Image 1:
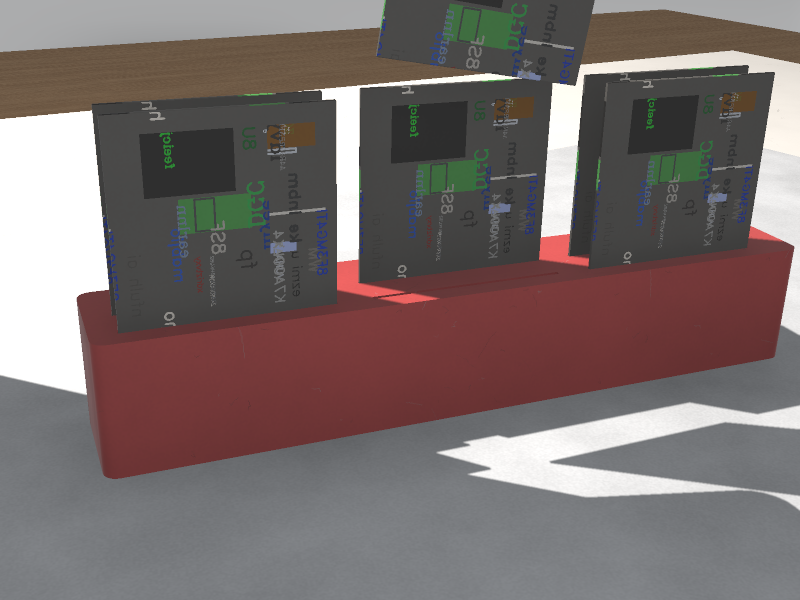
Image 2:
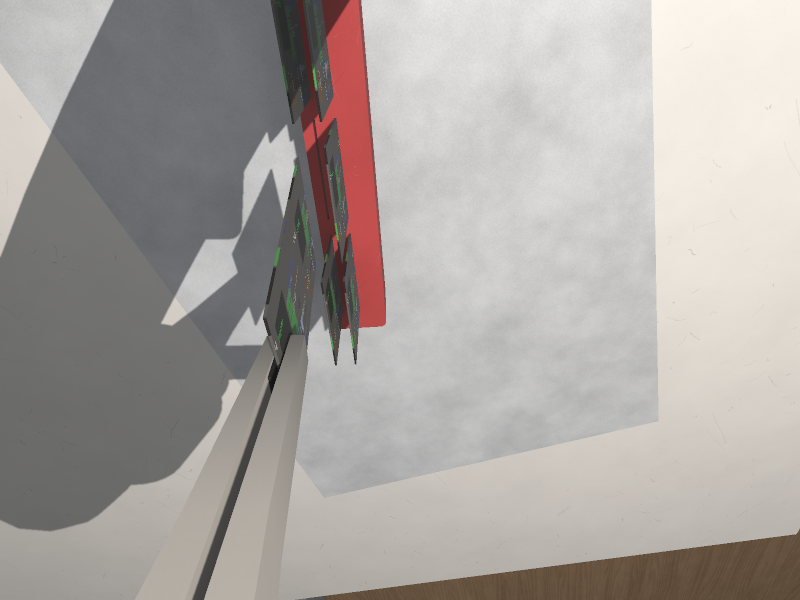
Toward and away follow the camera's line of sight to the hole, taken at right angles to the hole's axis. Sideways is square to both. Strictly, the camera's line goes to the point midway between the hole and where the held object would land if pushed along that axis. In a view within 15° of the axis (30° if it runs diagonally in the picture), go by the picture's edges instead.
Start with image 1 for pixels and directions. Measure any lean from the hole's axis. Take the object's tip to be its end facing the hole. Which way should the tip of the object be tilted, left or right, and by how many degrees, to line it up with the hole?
Right, 8 degrees

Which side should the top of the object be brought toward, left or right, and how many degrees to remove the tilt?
Left, 8°

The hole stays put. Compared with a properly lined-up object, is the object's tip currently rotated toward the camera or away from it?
The tip is rotated 6° toward the camera.

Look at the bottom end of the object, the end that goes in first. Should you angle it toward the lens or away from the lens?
away
